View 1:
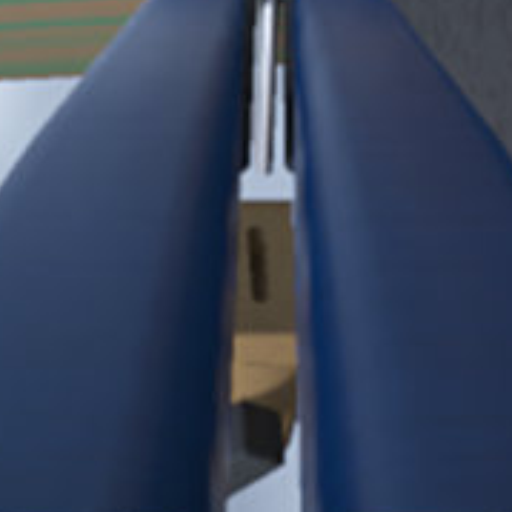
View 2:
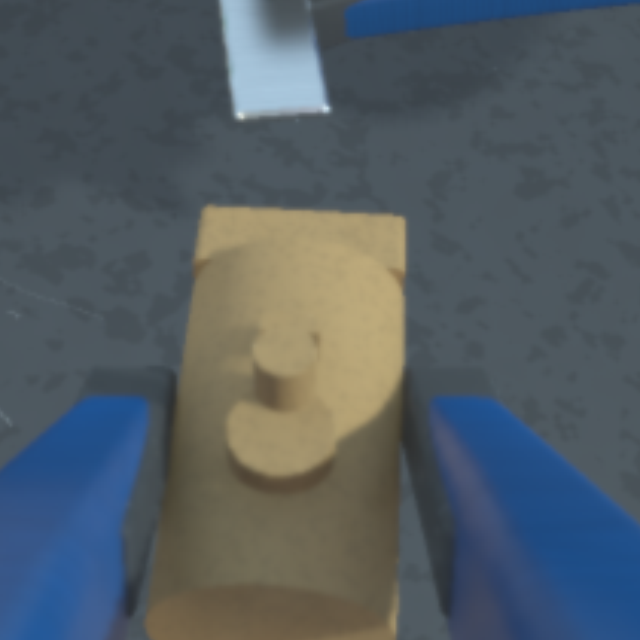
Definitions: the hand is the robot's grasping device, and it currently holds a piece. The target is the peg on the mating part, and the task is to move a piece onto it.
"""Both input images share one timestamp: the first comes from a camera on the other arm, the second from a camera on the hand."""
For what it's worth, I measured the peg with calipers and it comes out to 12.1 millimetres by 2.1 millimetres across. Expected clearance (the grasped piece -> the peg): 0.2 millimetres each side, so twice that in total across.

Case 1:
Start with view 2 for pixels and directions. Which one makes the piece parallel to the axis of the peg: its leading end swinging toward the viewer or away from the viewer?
Toward

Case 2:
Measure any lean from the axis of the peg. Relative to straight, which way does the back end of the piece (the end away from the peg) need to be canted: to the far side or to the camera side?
Far side

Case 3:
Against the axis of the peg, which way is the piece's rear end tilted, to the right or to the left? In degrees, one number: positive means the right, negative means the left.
-10

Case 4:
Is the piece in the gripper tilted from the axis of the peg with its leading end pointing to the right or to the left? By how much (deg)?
Right, 10°

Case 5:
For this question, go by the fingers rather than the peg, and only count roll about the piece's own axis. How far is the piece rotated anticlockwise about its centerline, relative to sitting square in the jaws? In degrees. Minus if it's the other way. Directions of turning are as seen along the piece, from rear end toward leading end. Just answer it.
0

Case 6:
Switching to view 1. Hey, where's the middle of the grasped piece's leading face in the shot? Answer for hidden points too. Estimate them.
[258, 263]

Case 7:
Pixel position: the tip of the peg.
[261, 145]

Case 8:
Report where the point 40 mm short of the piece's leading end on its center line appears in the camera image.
[237, 396]

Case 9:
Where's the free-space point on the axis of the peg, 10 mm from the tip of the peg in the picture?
[259, 204]

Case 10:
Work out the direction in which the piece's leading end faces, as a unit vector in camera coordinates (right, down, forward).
[0.09, -0.69, -0.72]

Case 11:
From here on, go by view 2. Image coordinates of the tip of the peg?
[283, 117]

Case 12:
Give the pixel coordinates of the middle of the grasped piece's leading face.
[302, 247]

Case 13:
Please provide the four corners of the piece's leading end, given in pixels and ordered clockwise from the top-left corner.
[201, 203], [406, 214], [398, 289], [206, 279]

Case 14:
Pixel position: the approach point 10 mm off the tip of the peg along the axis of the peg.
[292, 175]

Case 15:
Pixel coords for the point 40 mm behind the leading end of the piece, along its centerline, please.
[276, 558]

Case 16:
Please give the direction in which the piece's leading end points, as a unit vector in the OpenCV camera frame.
[0.07, -0.83, 0.55]

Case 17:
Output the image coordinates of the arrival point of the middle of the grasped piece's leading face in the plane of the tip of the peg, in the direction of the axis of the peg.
[282, 118]

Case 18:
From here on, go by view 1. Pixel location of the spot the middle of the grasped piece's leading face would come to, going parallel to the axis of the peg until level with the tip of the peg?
[262, 145]

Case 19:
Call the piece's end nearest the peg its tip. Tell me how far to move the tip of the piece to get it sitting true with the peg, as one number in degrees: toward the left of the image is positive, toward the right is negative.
4°

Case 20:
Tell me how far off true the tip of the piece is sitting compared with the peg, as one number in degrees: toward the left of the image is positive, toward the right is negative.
-4°

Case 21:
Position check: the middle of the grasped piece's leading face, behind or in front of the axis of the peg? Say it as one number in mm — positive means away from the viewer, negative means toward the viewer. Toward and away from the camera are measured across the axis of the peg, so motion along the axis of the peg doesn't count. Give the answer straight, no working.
+0.1

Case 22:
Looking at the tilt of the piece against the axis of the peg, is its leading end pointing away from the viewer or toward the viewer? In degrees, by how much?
Toward, 10°

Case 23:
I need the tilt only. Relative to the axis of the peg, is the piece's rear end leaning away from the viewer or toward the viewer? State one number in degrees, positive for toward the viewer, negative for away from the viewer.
-10
